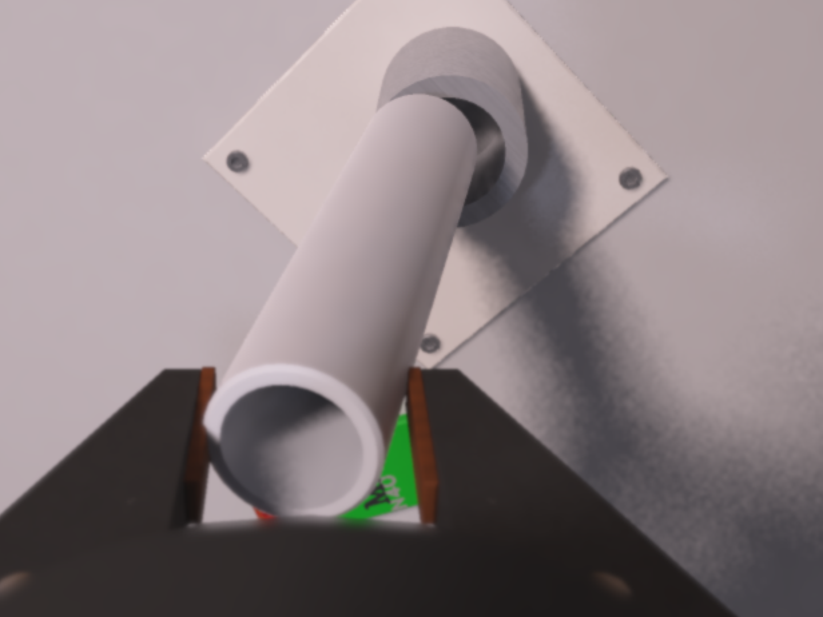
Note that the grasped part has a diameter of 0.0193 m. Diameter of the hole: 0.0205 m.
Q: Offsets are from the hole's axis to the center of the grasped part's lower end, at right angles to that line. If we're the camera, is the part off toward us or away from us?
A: toward us
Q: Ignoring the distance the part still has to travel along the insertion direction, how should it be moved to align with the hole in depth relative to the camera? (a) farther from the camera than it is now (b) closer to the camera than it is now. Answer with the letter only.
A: a
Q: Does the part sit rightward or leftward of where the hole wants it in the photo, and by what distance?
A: Leftward, 5 mm
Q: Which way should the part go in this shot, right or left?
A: It should go right.
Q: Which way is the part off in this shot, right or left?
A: It's off to the left.
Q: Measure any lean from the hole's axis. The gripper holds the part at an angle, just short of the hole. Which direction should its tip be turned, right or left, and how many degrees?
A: Left, 6 degrees
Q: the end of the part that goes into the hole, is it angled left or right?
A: right
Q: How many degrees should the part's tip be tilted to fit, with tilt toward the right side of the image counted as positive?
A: -6°
